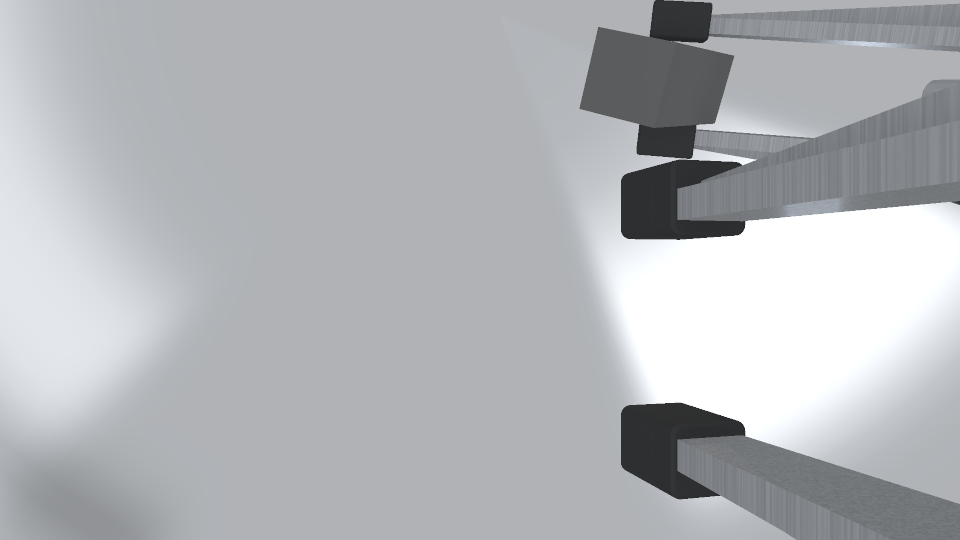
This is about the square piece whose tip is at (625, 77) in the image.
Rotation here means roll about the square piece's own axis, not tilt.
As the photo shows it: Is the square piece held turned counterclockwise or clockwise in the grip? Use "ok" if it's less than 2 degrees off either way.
Clockwise
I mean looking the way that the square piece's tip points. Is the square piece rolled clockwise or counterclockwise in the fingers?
Counterclockwise
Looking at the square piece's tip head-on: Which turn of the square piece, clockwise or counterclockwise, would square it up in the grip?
Counterclockwise
